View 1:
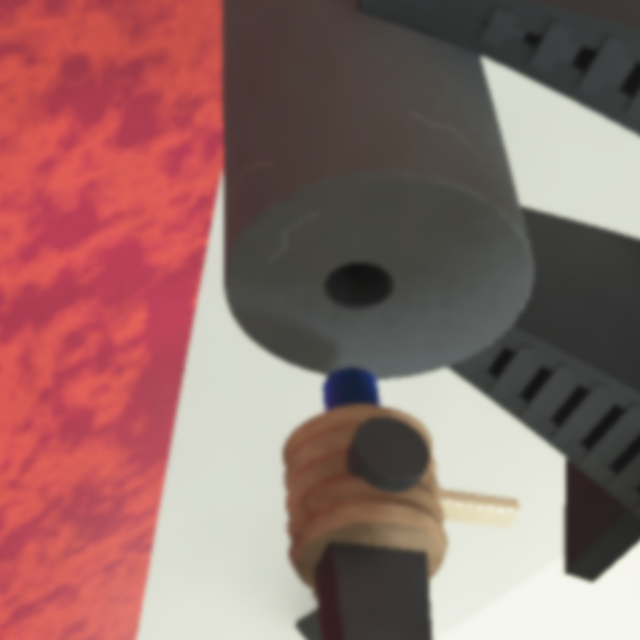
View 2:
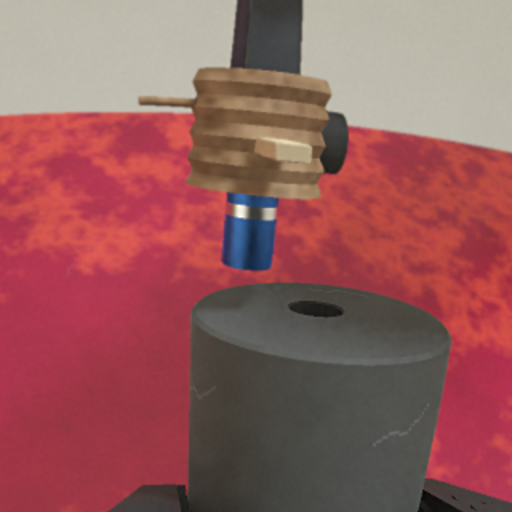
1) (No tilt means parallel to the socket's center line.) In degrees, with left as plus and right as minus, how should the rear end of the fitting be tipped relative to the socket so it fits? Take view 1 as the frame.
+1.9°
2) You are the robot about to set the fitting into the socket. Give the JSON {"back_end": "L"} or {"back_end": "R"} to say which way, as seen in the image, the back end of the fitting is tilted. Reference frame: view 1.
{"back_end": "R"}
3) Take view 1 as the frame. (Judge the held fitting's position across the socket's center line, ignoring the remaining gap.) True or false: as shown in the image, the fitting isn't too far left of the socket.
False
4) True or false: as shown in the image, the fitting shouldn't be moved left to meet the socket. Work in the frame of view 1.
True
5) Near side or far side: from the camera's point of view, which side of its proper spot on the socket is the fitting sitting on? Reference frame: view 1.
Far side
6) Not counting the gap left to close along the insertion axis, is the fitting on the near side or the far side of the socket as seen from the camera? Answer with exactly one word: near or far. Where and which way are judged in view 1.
far
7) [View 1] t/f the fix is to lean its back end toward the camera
false
